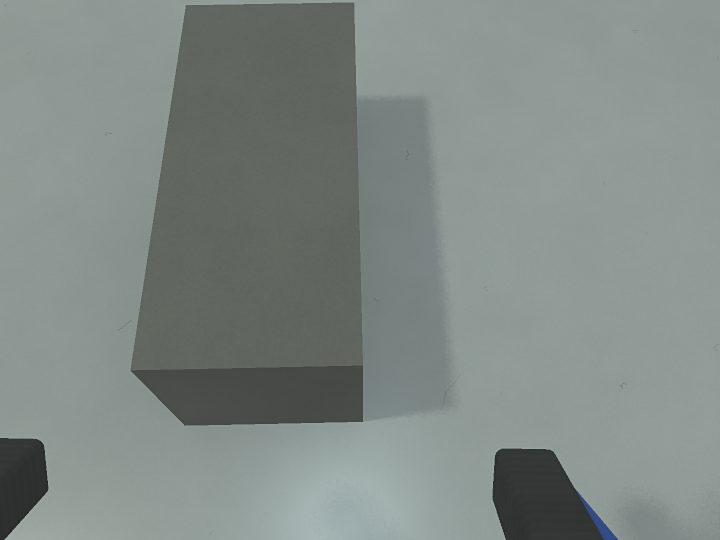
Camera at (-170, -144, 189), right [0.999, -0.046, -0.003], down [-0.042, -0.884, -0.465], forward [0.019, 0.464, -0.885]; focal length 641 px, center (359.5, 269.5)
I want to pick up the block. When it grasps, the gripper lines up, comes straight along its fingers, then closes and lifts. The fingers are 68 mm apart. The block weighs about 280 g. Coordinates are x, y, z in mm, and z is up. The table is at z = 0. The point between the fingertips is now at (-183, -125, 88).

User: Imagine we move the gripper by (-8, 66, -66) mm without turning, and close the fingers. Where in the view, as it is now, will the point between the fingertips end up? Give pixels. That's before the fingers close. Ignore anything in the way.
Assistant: (273, 282)

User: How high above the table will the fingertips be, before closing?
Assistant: 22 mm

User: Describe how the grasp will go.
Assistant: It's held firmly, and lifts cleanly.

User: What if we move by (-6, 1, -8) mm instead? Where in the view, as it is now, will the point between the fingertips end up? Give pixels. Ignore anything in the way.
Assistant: (239, 476)

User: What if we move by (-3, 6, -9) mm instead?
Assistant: (260, 442)

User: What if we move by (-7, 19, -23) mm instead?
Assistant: (248, 394)

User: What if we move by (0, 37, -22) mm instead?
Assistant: (286, 307)

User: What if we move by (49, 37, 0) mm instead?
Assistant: (545, 246)

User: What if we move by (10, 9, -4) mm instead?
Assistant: (336, 415)

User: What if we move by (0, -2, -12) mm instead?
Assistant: (278, 498)
